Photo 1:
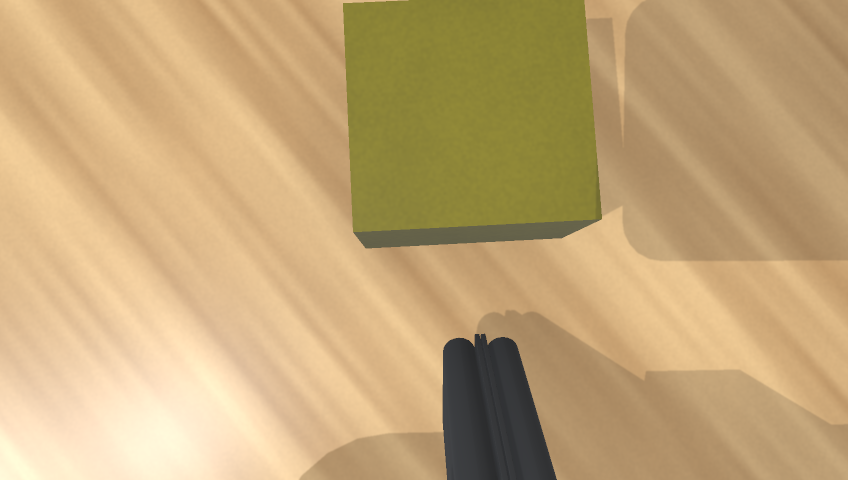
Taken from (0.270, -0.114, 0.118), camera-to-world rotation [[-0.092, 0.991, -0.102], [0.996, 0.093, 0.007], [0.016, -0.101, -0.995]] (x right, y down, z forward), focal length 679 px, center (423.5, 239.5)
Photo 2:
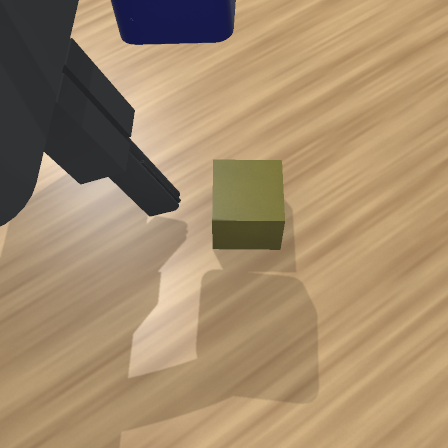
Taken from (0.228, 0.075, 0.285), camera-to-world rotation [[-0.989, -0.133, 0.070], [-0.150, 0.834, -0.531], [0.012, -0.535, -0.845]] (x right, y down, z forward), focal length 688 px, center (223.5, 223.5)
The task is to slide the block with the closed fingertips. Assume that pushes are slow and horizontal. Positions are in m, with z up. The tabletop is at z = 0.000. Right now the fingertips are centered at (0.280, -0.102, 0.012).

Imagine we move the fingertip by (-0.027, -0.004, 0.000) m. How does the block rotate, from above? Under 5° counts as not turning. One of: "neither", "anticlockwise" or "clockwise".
neither
